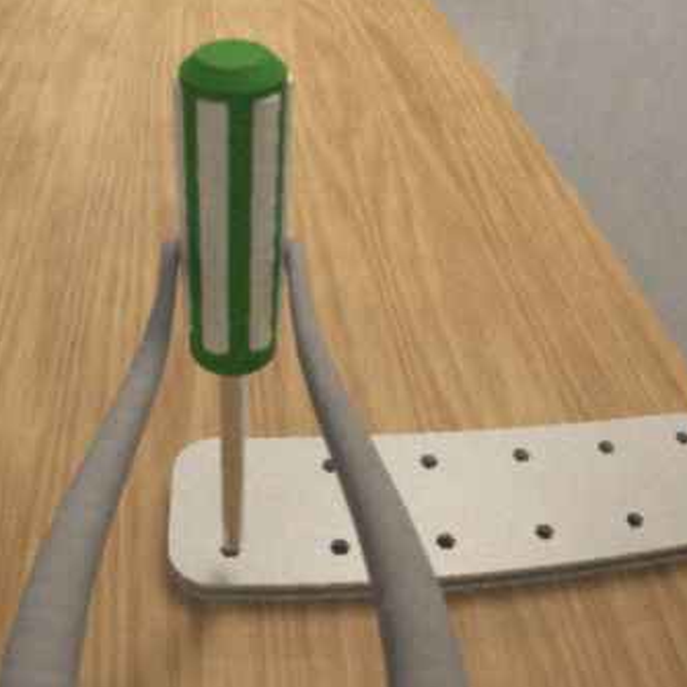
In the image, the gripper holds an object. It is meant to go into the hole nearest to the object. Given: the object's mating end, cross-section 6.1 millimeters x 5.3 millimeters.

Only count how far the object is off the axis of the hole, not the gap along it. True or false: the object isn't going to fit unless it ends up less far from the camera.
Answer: False
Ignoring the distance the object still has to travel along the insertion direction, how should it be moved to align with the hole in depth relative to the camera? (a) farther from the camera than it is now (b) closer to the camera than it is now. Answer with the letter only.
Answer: a
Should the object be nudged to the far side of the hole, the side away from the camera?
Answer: Yes
